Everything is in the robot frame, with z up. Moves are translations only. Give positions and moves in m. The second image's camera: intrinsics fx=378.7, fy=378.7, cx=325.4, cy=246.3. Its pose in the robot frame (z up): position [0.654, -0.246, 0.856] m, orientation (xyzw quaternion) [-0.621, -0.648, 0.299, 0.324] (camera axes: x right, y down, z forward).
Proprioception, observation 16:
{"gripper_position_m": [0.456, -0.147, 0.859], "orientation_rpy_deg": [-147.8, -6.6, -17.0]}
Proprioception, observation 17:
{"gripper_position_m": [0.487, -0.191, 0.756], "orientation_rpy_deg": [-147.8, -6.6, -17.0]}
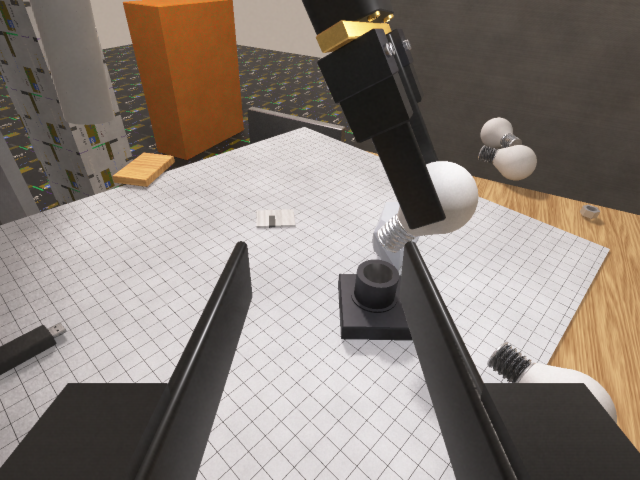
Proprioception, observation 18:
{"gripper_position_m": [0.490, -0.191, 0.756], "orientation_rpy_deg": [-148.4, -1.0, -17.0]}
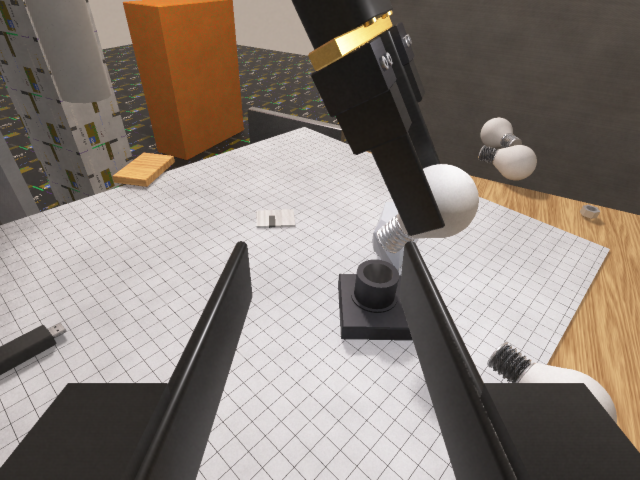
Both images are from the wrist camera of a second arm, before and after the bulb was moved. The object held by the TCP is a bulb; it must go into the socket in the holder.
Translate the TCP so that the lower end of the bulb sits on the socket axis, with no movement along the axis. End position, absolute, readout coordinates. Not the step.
[0.489, -0.193, 0.756]

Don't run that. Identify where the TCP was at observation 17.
[0.487, -0.191, 0.756]
